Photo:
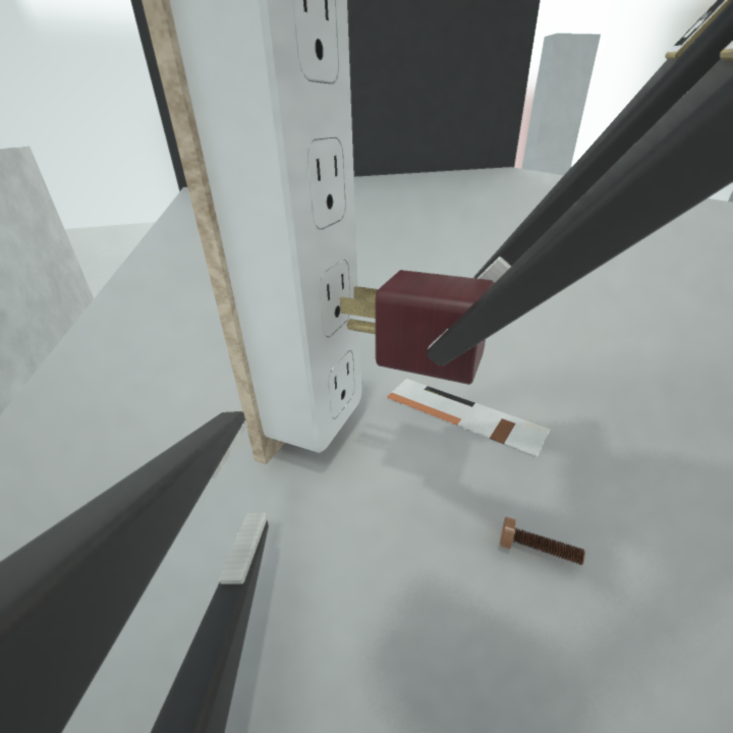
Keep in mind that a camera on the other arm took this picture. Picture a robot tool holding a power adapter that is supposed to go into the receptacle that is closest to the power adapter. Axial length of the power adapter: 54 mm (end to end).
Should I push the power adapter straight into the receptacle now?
No. Shift the power adapter 4 mm toward the top of the picture and 1 mm further from the camera. Then push it straight in.
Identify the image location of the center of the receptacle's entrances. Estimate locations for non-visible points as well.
[336, 298]
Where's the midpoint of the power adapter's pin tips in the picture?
[348, 310]
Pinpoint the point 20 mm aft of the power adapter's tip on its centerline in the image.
[394, 318]
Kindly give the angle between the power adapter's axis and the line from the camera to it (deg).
66
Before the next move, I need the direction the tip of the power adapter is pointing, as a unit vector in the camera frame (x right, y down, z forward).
[-0.92, -0.19, 0.35]
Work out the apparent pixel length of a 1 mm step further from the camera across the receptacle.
1.1
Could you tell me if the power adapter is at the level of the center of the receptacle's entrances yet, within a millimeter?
No
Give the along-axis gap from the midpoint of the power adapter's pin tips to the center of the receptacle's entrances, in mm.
6
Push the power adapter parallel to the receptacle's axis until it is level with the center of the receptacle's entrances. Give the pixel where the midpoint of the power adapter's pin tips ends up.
[334, 308]
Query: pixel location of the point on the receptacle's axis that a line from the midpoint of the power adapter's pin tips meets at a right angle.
[350, 300]
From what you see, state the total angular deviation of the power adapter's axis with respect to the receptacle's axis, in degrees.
0
